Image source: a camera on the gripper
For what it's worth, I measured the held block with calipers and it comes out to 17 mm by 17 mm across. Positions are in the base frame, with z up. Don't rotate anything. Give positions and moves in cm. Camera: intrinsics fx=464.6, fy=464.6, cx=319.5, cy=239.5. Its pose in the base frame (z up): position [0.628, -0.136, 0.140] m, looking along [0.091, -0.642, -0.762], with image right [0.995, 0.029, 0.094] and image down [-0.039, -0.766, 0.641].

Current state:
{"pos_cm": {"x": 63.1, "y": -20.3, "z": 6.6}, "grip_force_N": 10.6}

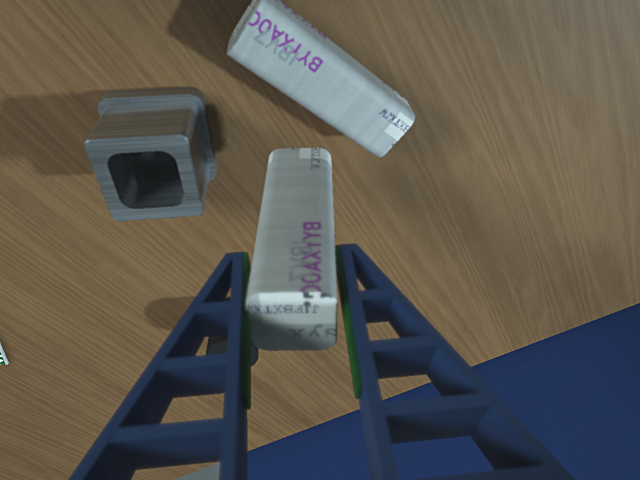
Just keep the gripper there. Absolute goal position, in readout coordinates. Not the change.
{"x": 63.1, "y": -20.3, "z": 6.6}
